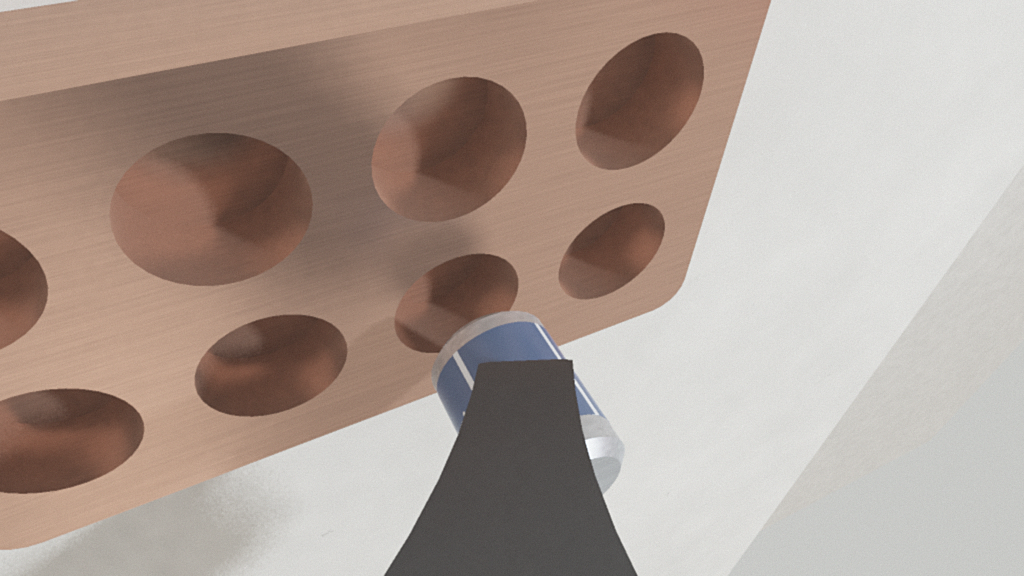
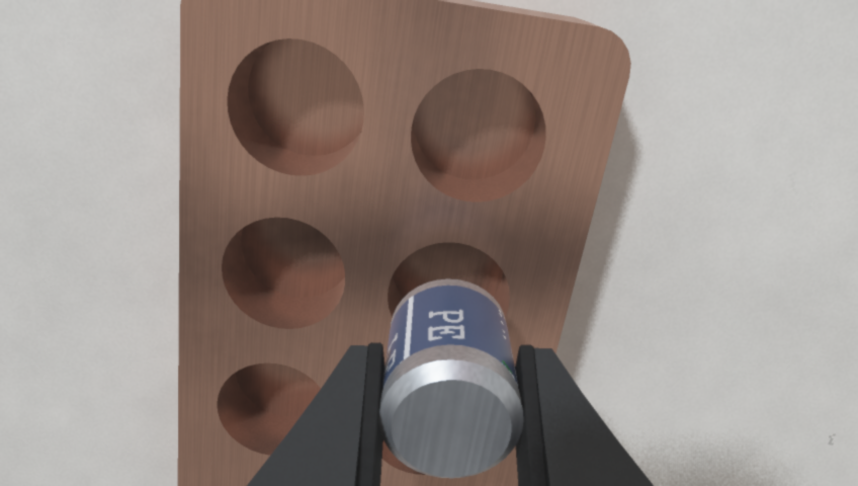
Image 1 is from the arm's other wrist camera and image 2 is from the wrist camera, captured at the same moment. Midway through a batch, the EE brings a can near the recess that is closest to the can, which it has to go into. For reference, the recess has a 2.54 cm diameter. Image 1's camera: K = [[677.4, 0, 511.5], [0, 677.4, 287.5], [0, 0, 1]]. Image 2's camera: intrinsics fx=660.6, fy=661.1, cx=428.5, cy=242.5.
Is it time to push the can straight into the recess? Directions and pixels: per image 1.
Yes. It's lined up and straight, so slide it straight in.
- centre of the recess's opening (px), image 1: [458, 305]
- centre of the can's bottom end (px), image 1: [484, 348]
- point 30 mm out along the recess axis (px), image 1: [532, 431]
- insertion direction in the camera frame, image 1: [-0.44, -0.66, 0.61]
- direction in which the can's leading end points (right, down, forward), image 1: [-0.44, -0.66, 0.61]
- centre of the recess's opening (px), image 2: [448, 298]
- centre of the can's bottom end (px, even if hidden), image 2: [448, 325]
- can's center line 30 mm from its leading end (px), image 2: [451, 427]
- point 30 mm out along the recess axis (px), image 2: [451, 383]
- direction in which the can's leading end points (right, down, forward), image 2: [0.01, -0.39, 0.92]
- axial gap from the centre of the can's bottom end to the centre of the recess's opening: 11.4 mm
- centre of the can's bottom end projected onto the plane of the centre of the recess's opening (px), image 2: [447, 298]
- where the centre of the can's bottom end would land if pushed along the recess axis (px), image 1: [459, 305]
